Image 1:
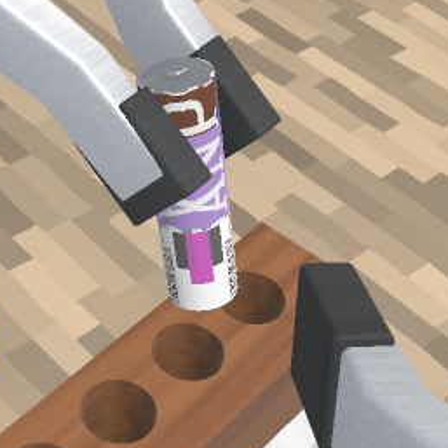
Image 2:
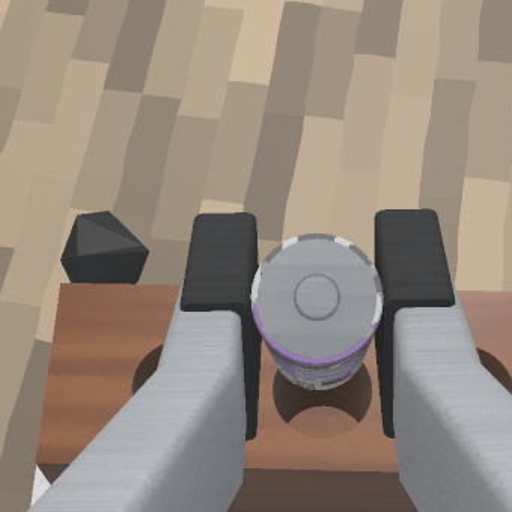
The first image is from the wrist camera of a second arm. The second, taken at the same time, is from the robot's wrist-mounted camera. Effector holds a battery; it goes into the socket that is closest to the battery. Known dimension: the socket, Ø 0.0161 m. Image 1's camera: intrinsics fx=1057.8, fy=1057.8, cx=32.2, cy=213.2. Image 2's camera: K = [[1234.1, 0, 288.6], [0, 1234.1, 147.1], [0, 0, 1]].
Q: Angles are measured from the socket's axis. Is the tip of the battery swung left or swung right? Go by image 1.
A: It's swung right.
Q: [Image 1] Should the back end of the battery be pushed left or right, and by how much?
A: Right, 14.8°
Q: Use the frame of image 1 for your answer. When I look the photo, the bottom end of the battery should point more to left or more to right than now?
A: left
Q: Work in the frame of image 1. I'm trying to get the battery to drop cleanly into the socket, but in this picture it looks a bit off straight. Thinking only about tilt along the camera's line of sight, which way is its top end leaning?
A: Away from the camera
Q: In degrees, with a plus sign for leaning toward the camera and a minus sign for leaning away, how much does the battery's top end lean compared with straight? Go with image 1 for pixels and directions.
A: -8.1°
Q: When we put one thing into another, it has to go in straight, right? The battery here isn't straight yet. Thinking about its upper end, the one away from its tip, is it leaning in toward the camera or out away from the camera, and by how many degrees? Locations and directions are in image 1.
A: Out away from the camera, 8.1 degrees.
